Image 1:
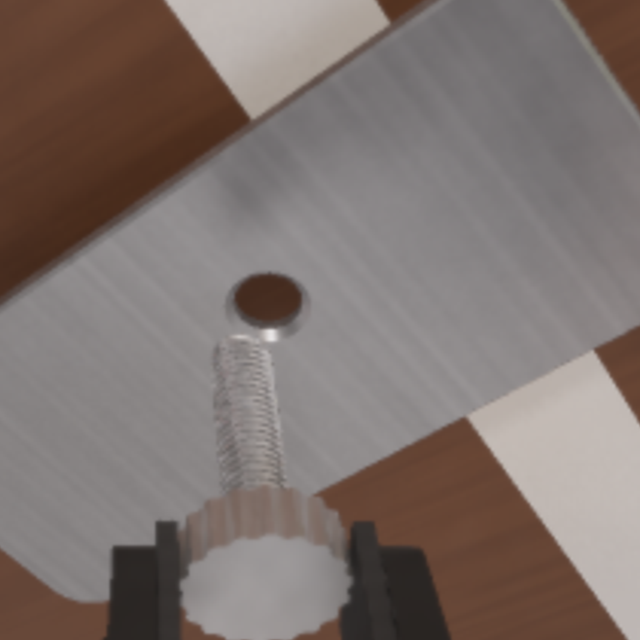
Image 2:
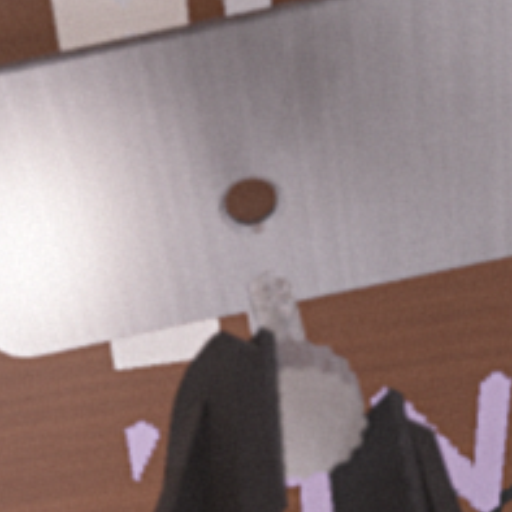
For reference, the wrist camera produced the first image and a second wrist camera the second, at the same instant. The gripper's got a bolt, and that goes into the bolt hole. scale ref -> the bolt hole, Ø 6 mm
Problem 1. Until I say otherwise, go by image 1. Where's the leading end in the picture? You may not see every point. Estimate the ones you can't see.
x=240, y=356

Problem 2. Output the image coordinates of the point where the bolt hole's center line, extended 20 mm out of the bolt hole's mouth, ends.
x=265, y=466

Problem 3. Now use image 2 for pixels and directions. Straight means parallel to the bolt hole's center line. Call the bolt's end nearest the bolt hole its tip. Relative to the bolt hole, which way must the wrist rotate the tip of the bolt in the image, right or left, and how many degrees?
Left, 2 degrees

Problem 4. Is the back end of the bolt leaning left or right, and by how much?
Left, 2°

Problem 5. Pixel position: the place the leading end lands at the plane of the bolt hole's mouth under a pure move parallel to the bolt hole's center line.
x=253, y=236

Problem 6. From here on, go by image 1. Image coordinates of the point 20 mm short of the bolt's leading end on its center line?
x=260, y=548

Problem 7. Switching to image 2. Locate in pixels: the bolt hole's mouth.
x=252, y=205

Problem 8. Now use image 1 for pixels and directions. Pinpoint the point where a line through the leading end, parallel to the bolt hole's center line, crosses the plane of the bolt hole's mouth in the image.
x=243, y=275

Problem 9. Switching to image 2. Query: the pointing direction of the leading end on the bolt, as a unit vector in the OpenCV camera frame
[-0.05, -0.51, 0.86]

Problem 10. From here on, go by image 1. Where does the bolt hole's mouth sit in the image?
x=267, y=307

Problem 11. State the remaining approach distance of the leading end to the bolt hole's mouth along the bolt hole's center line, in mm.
10.9 mm

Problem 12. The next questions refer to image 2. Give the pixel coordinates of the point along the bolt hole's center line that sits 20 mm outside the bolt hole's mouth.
x=282, y=310

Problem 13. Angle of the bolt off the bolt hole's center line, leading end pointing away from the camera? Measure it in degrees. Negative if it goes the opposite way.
6

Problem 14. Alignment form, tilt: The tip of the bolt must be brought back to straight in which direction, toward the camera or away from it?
The tip must be brought back 6° toward the camera.

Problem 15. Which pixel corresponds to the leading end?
x=268, y=291

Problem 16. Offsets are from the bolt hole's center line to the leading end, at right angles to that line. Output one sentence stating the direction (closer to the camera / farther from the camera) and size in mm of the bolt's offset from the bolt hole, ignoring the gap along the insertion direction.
The bolt is 3.9 mm farther from the camera.

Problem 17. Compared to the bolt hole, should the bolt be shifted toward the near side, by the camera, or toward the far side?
Toward the near side, 3.9 mm.

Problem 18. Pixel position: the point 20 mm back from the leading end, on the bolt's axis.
x=291, y=399

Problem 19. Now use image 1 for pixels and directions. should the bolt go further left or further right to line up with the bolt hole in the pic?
further right

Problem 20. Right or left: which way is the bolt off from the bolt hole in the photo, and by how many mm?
Left, 2.1 mm
